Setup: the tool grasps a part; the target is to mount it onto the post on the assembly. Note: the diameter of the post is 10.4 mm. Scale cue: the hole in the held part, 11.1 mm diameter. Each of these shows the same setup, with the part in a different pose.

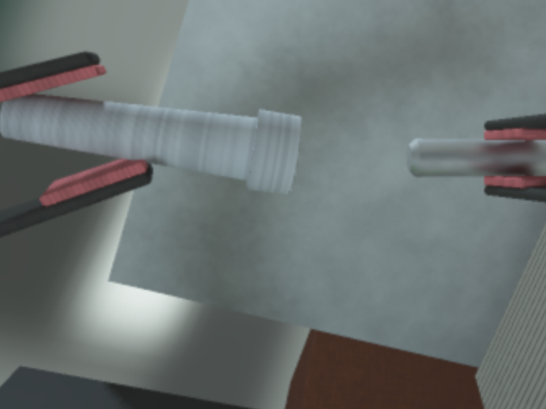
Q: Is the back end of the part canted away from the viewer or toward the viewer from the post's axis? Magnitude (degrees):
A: toward, 6 degrees

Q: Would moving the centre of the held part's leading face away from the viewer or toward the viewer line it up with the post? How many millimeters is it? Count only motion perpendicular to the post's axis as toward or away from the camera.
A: toward, 3 mm

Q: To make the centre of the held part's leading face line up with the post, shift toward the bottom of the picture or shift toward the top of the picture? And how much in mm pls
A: down, 1 mm

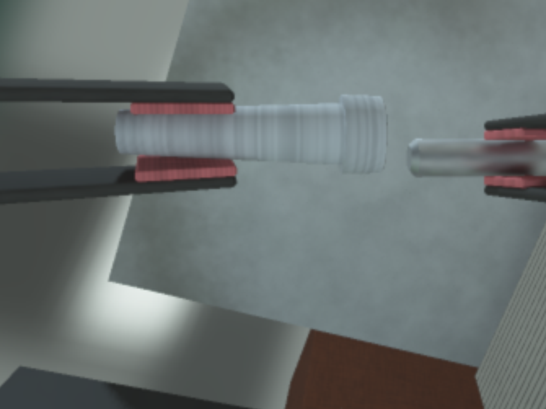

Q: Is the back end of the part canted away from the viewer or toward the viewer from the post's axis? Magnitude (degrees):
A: toward, 2 degrees

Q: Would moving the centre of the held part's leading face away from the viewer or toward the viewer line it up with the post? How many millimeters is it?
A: away, 1 mm

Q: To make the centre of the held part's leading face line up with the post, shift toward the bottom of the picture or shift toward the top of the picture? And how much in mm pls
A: down, 6 mm

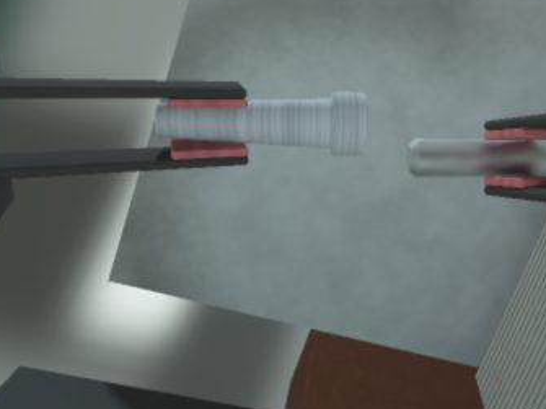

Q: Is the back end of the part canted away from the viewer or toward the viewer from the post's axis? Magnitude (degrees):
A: 0 degrees

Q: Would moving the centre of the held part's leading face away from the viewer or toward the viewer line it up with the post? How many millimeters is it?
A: toward, 32 mm

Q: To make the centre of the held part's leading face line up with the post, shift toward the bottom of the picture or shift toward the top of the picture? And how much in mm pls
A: down, 10 mm

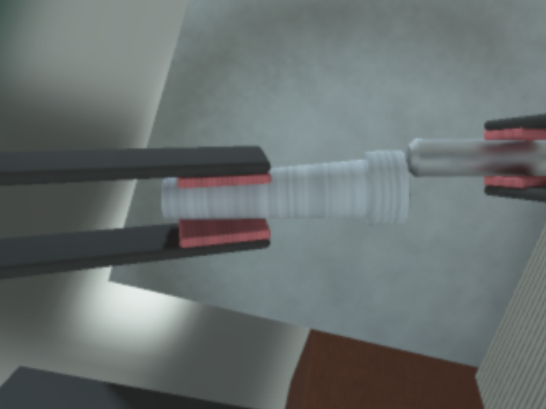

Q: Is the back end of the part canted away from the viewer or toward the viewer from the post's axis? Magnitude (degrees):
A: 0 degrees

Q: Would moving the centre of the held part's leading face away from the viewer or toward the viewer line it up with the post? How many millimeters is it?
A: toward, 5 mm

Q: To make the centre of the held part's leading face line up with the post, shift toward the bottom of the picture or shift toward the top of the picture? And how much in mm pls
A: up, 8 mm

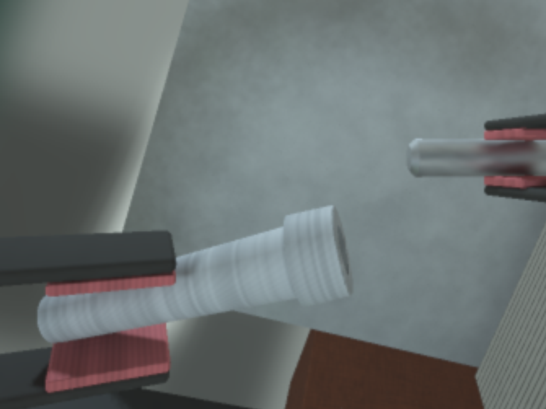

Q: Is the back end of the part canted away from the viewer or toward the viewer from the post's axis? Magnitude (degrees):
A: away, 10 degrees

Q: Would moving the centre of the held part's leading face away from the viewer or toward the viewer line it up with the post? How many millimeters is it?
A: away, 19 mm

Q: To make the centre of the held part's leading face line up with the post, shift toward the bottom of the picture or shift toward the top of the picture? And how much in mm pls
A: up, 22 mm

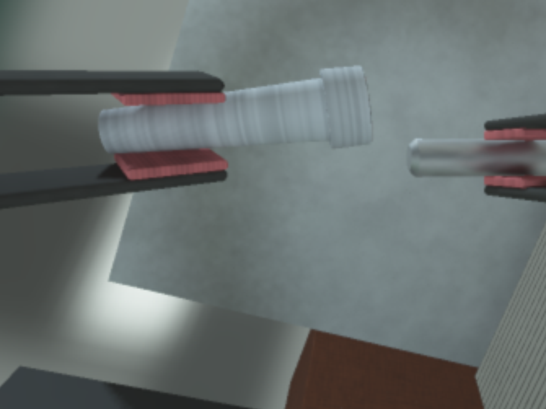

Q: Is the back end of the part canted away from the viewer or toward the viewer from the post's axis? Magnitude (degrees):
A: away, 1 degree

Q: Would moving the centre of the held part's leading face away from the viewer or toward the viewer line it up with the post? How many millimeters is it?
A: away, 2 mm

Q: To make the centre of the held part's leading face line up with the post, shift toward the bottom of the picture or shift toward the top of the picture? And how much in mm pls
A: down, 14 mm

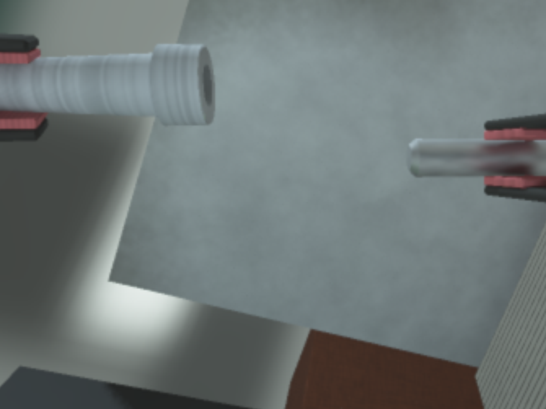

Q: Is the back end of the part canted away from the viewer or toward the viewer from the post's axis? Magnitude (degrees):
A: away, 2 degrees

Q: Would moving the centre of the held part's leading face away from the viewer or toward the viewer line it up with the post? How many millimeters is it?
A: toward, 9 mm

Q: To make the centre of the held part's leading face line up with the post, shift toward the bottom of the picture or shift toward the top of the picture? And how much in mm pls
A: down, 18 mm
